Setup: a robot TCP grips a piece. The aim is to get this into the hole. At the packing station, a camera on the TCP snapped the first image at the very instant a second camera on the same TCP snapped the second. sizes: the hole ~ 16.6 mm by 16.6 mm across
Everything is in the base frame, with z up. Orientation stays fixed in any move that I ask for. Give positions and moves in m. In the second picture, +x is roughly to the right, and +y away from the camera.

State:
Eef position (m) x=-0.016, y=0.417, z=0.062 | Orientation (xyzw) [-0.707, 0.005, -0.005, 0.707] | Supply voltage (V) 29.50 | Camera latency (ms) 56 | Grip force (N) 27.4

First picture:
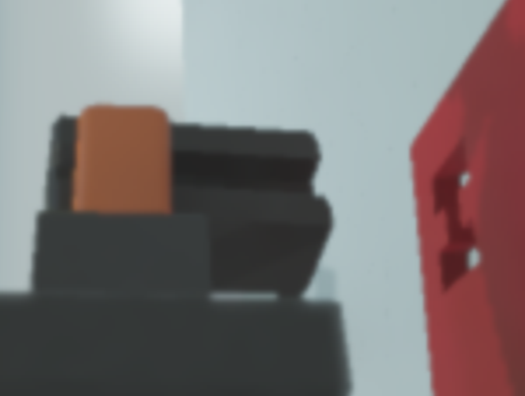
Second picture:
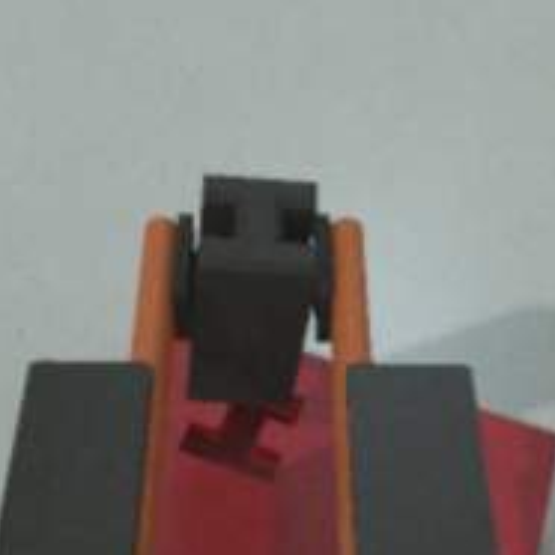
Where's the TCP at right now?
x=-0.016, y=0.417, z=0.062
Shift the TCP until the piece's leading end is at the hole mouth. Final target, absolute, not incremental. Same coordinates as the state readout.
x=-0.016, y=0.417, z=0.044
